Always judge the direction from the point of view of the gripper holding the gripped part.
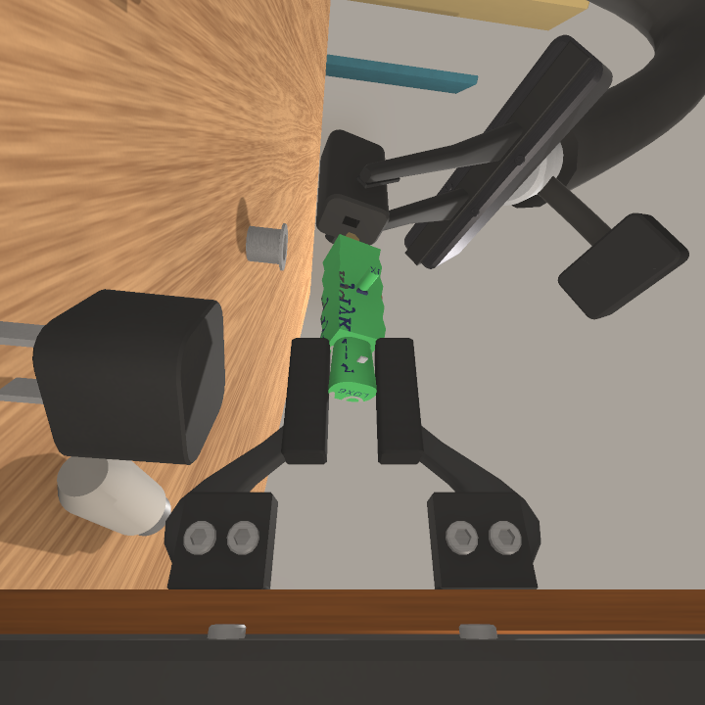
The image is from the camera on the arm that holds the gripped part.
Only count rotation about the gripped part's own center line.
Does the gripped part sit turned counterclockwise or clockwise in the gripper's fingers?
clockwise
